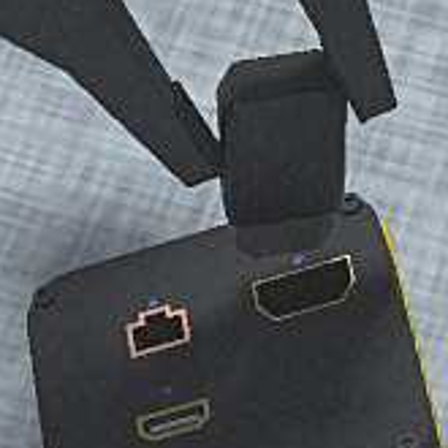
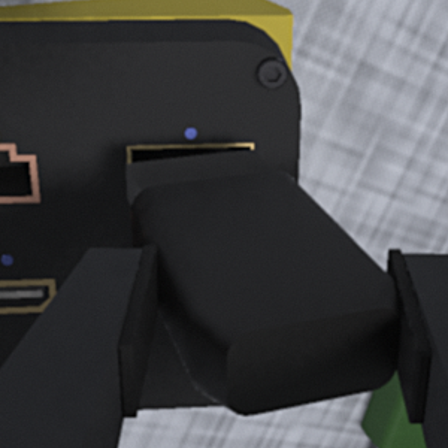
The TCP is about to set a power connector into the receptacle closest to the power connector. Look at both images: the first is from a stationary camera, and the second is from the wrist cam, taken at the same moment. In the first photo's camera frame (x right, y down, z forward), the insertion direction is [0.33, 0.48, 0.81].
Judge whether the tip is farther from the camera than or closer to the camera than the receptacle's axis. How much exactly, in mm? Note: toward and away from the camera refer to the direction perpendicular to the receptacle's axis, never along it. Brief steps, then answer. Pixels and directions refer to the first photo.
The first photo: tip at (282, 236), receptacle at (304, 289)
The second photo: tip at (191, 185), receptacle at (191, 174)
Let g be the gap along the axis, d the offset away from the first photo's camera, and s the offset to the right in the first photo
s ≈ 0.2 mm
In the first photo it looks 12.8 mm out along the axis: 0.59 g + 0.81 d = 12.8
In the second photo it looks 1.7 mm out along the axis: 0.39 g - 0.92 d - 0.08 s = 1.7
Solving: g = 15.3 mm, d = 4.6 mm
Answer: farther, 4.6 mm
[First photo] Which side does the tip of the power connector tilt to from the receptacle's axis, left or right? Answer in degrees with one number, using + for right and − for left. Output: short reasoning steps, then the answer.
Tip at (282, 236)
50 mm back along its center line: (281, 84)
If it were straight, that would be at (224, 98)
The difference has a component of 58.2 px right
At about 5.01 px/mm, that's 58.2 / 5.01 = 11.6 mm
Its rear end leans asin(11.6 / 50) = 13° that way, so its tip points left
Answer: -13
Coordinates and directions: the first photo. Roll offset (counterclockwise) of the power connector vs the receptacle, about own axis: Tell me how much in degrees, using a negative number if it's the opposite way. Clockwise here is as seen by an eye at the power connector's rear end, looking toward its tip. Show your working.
Across its tip, its midline runs from (235, 243) to (330, 228)
Matched to the receptacle, that would run from (234, 243) to (330, 228)
So it's rolled about 0°
Answer: 0
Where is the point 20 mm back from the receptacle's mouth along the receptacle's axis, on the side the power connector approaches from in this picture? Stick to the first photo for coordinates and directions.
(283, 240)
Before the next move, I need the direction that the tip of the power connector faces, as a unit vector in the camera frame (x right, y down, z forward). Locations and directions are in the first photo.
[0.10, 0.54, 0.84]
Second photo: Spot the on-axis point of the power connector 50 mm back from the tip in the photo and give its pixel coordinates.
(306, 349)
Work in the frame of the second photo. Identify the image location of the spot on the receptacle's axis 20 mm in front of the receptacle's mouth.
(195, 222)
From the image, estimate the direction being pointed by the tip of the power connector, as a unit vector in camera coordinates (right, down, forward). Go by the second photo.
[-0.32, -0.41, 0.86]
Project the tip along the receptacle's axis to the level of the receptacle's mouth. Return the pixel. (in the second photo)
(188, 151)
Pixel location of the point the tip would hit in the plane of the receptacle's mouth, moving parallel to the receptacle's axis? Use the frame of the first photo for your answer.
(299, 274)
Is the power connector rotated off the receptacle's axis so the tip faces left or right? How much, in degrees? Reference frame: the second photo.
left, 14°
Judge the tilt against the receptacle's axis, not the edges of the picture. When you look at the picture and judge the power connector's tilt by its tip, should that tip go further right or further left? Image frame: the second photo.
The tip should go further right.
